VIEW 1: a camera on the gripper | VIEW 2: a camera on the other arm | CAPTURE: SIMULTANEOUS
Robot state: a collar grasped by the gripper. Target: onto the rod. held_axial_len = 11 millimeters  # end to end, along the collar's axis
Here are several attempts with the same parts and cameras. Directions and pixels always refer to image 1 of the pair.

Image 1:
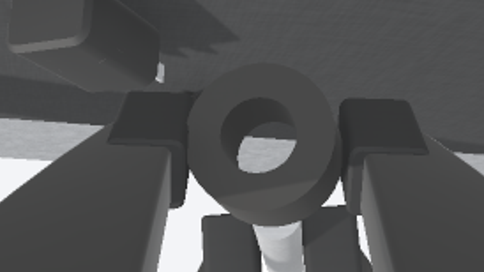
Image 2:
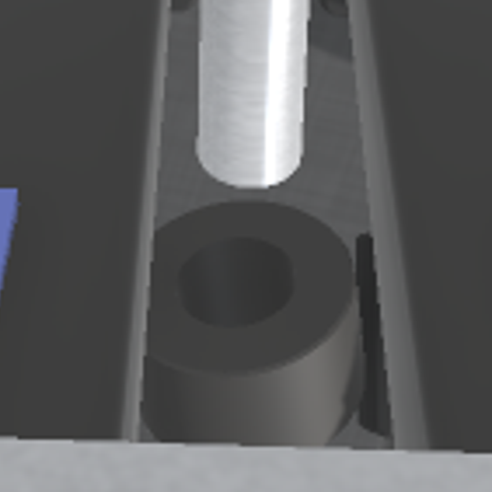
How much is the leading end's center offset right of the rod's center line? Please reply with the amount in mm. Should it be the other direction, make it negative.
0.4
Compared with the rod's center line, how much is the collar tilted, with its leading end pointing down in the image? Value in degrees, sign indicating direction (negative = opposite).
0
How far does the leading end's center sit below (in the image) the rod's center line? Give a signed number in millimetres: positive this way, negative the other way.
-4.8
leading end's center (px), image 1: (272,156)
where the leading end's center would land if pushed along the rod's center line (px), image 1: (277,185)
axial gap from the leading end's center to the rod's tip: 18.4 mm

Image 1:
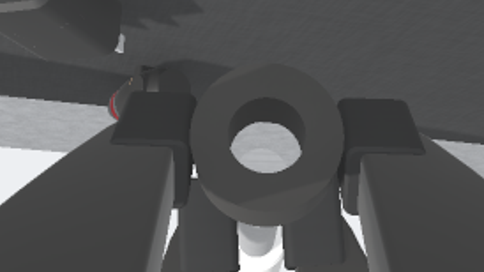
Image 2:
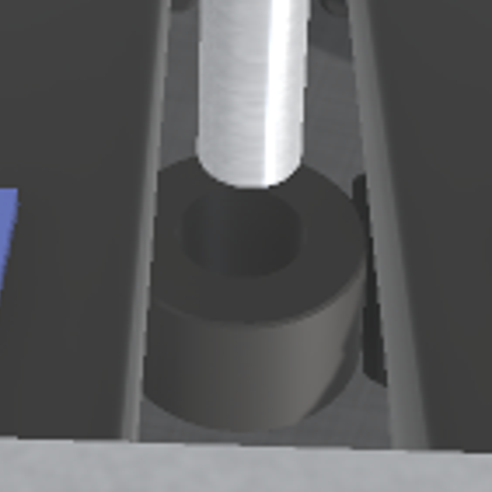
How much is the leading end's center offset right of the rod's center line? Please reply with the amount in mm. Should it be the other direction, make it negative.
0.4
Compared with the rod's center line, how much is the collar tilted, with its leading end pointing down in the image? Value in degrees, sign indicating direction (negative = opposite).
0
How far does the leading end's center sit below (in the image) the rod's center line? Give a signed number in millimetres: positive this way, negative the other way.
-0.6
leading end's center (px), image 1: (265,156)
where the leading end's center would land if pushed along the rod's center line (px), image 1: (263,170)
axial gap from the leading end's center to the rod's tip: 8.9 mm
